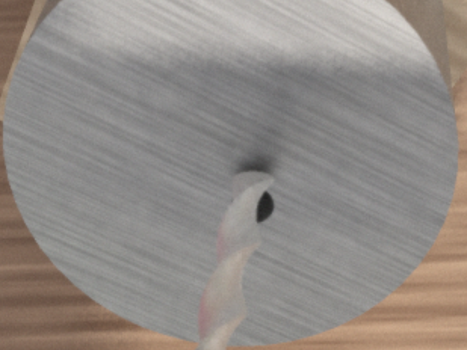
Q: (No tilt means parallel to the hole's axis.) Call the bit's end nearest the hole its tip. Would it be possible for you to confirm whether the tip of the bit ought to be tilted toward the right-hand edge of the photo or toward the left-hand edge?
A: It ought to be tilted toward the left-hand edge.

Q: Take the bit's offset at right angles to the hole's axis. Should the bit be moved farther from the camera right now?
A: Yes

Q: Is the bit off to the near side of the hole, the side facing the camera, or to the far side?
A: near
